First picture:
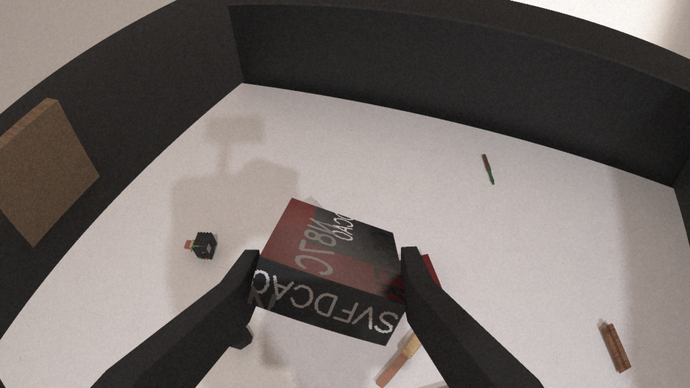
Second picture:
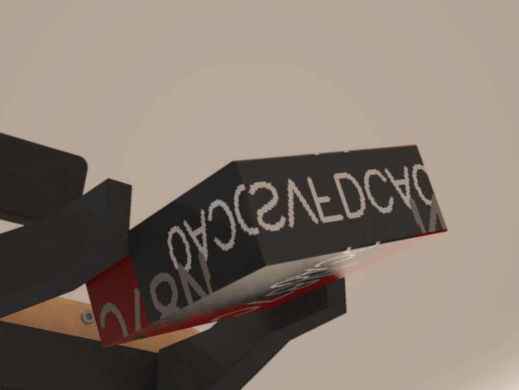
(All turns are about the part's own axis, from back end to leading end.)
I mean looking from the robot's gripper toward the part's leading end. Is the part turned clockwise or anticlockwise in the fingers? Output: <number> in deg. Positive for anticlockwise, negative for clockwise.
-22
